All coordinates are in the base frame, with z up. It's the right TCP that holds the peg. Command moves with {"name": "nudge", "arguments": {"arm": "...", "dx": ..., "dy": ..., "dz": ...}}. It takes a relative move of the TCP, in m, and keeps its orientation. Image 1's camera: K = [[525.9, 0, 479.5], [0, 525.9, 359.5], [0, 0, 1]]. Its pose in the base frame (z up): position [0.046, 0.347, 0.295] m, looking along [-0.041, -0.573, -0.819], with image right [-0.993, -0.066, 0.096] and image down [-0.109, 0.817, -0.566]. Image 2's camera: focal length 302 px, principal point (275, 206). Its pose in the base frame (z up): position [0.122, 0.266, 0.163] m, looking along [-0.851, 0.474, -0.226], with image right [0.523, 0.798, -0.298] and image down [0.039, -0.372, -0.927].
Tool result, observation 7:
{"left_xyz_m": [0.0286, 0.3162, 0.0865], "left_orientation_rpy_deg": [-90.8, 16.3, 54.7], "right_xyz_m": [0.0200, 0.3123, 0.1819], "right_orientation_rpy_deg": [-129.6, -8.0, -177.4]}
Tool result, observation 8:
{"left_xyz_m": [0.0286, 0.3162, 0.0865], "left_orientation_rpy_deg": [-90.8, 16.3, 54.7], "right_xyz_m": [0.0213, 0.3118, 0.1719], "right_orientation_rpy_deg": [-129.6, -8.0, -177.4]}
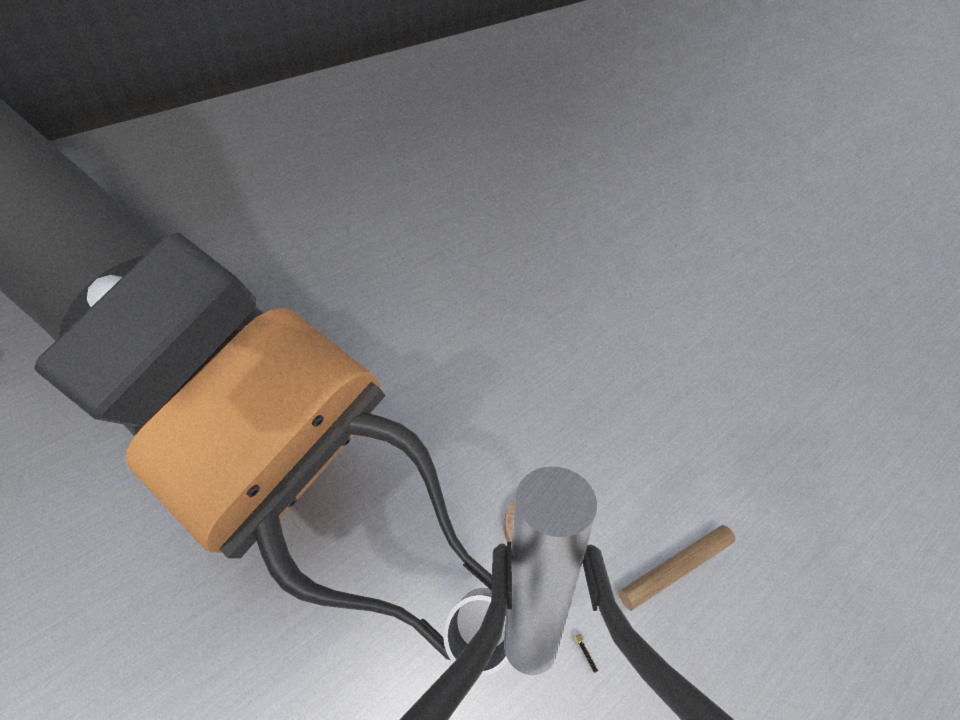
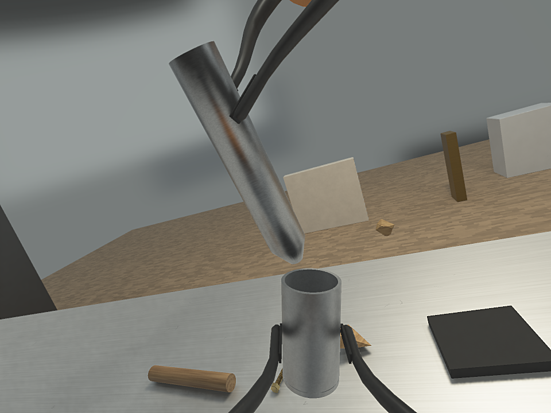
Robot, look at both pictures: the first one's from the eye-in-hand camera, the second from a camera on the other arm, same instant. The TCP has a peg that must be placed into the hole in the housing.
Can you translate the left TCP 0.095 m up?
{"name": "nudge", "arguments": {"arm": "left", "dx": 0.0000, "dy": 0.0000, "dz": 0.0950}}
